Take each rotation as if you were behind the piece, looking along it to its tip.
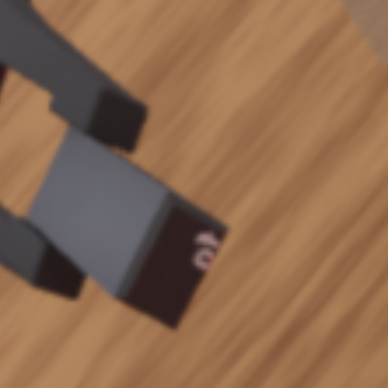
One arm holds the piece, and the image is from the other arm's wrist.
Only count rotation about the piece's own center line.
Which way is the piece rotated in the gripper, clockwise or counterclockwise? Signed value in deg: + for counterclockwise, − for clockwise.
+7
